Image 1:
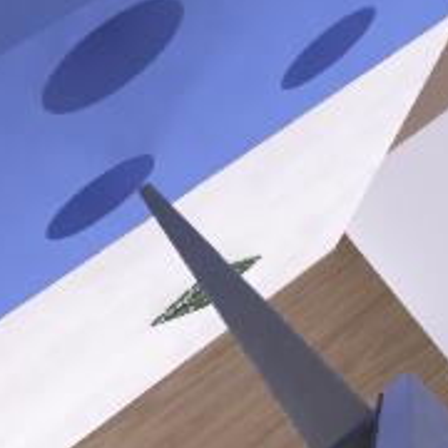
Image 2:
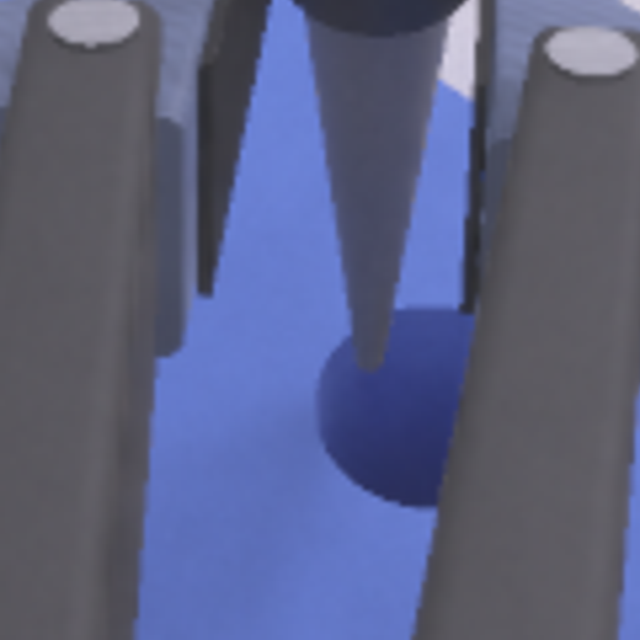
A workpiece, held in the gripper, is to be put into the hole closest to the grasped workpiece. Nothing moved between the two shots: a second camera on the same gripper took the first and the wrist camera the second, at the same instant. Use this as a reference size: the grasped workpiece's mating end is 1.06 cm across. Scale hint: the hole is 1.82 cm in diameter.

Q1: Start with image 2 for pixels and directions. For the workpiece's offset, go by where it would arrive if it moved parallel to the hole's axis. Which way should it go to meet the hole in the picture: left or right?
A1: Right
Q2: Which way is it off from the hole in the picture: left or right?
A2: Left
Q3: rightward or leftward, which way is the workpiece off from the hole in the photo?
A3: leftward
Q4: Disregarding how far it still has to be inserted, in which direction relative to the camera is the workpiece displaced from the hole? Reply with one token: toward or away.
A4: away
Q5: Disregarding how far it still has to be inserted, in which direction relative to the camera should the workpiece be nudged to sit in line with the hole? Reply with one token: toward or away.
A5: toward
